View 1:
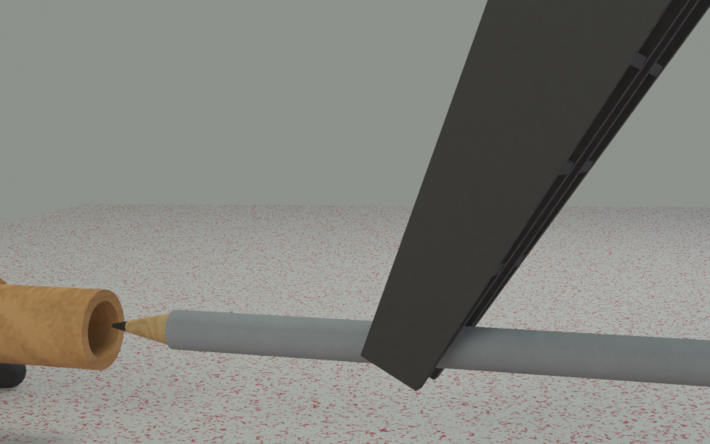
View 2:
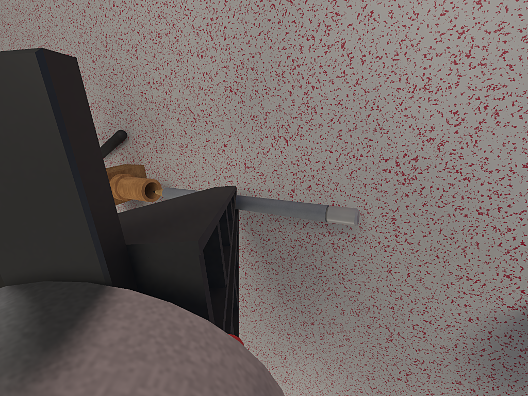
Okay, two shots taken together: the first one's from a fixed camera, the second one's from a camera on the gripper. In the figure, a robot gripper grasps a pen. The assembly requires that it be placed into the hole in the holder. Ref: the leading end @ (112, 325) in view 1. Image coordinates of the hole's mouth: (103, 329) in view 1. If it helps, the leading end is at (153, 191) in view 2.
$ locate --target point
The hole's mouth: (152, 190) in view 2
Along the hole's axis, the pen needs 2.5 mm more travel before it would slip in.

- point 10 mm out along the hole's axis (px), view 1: (143, 332)
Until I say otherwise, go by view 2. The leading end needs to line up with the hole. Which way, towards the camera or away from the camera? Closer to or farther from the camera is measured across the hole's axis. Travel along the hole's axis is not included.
away
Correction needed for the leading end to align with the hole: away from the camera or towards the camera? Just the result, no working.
away
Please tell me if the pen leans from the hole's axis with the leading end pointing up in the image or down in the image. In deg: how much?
0°
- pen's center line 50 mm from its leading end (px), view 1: (322, 338)
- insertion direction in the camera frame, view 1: [-0.94, -0.03, 0.34]
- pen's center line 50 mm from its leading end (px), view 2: (202, 197)
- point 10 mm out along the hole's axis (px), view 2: (160, 191)
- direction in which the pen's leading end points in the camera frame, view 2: [-0.87, -0.10, 0.49]
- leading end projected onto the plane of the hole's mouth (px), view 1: (103, 324)
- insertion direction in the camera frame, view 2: [-0.87, -0.10, 0.49]
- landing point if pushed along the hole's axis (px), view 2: (150, 191)
